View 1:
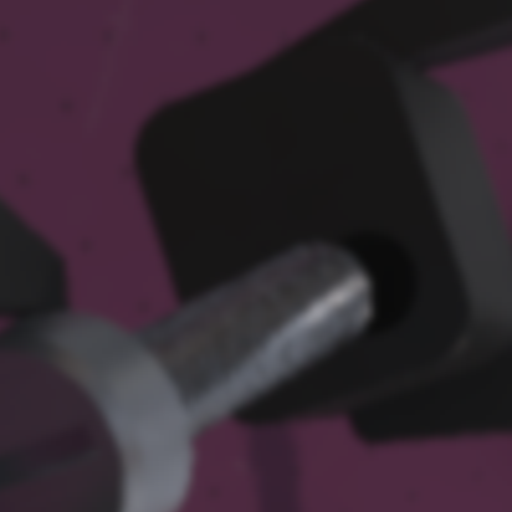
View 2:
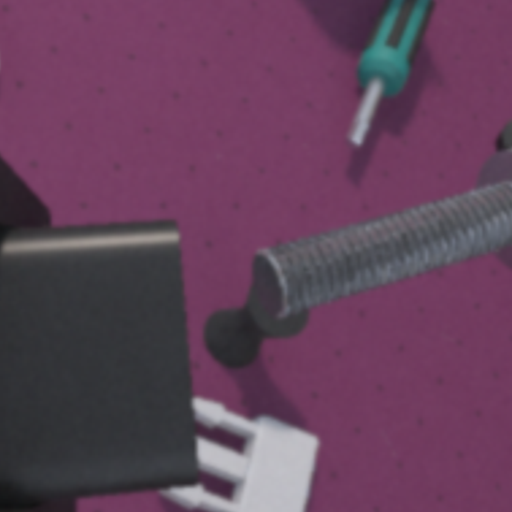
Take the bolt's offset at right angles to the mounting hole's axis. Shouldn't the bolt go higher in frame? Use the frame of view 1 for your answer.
Yes

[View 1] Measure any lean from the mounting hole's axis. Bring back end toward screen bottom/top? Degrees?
Toward screen top, 17.0°

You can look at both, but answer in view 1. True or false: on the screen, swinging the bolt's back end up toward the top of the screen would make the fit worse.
False

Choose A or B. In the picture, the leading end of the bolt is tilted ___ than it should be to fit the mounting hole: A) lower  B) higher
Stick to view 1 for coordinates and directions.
B

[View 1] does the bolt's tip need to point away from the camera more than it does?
yes

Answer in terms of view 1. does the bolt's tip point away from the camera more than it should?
no

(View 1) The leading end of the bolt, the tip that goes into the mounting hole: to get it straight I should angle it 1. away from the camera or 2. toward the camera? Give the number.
1
